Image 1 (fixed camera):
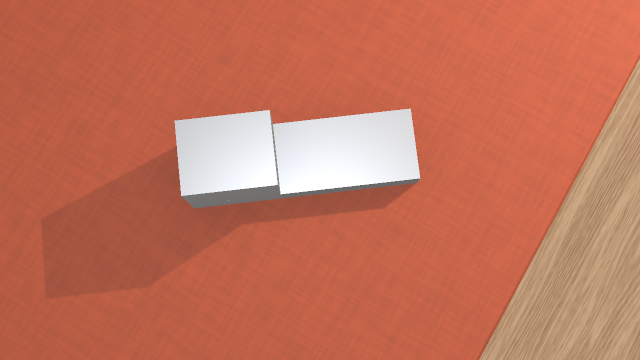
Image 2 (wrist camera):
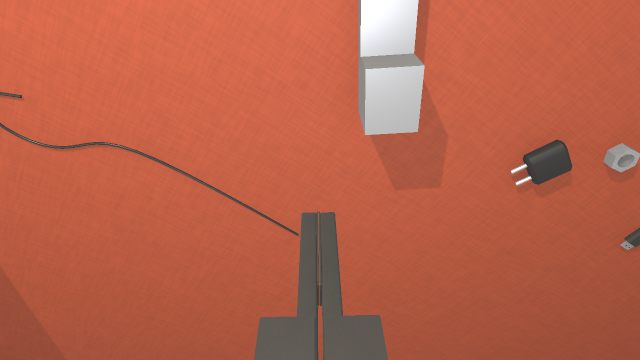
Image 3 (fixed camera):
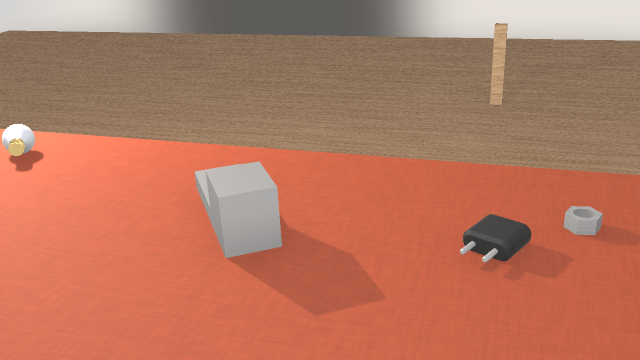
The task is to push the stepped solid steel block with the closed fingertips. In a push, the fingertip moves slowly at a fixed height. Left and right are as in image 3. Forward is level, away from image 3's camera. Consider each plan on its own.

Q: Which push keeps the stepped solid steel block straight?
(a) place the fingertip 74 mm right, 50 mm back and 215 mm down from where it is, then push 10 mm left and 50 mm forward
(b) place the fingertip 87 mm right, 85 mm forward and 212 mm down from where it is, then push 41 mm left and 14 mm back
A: (a)
